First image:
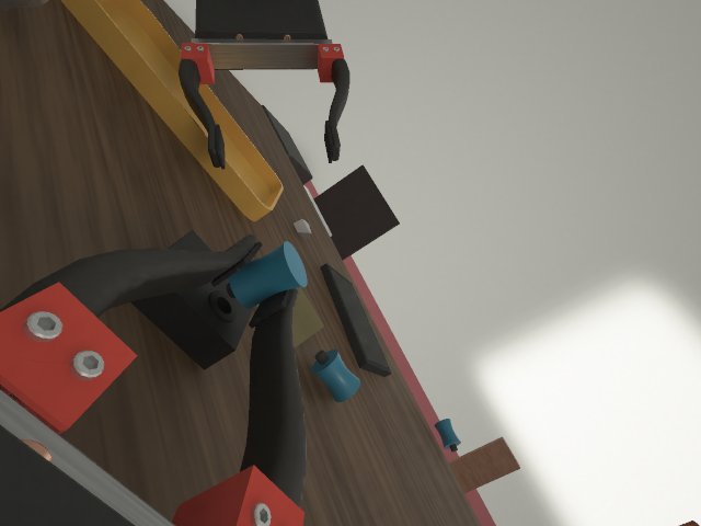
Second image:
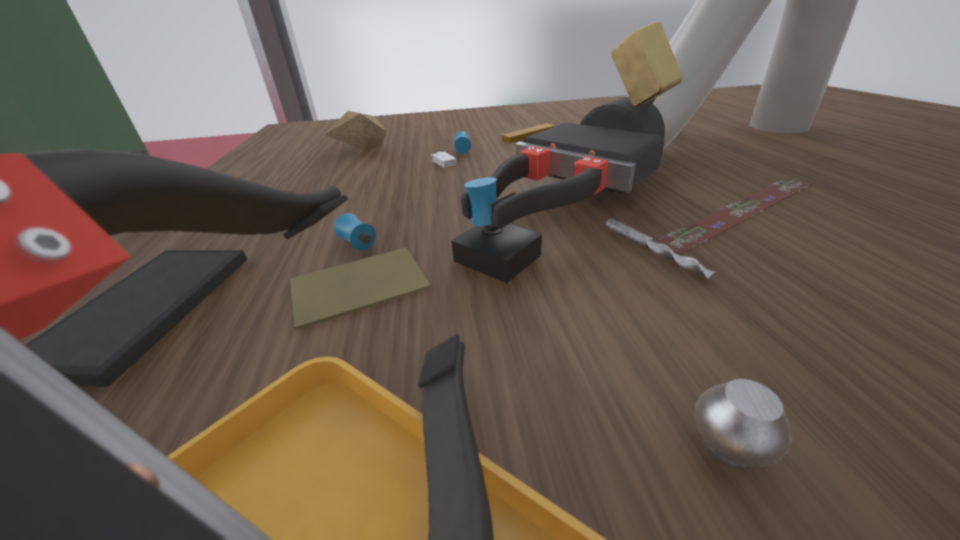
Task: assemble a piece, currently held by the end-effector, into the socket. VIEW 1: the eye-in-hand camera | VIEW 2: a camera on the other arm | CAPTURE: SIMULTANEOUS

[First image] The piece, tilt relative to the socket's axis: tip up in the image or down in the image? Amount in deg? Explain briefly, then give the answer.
Tip at [231, 291]
20 mm back along its center line: [274, 273]
If it were straight, that would be at [269, 265]
The difference has a component of 9.0 px down in the image
At about 2.52 px/mm, that's 9.0 / 2.52 = 3.6 mm
Its back end leans asin(3.6 / 20) = 10° that way, so its tip points up in the image
Answer: Up, 10 deg
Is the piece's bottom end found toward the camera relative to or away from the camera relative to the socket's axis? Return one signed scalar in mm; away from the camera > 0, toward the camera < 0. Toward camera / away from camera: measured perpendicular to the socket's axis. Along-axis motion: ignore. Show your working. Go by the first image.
The first image: tip at [231, 291], socket at [224, 305]
The second image: tip at [488, 228], socket at [492, 228]
Let g be the gap along the axis, d the offset away from the first image's camera, and s the offset downward in the first image
s ≈ -3.2 mm
In the first image it looks 5.3 mm out along the axis: 0.85 g + 0.52 d + 0.01 s = 5.3
In the second image it looks 0.4 mm out along the axis: 0.89 g - 0.28 d + 0.37 s = 0.4
Solving: g = 3.3 mm, d = 4.9 mm
Answer: 4.9
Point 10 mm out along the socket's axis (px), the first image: [243, 292]
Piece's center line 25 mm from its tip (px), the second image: [481, 189]
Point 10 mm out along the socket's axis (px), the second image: [491, 214]
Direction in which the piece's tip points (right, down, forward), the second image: [0.17, 0.88, 0.44]
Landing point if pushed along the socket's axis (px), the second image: [489, 232]
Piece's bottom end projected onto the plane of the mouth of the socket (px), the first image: [225, 295]
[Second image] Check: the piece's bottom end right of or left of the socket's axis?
Left
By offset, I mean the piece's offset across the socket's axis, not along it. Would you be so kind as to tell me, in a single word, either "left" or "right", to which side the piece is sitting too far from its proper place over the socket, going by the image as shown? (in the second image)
left
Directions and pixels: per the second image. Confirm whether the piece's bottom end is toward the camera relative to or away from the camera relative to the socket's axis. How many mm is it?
Toward, 5.5 mm
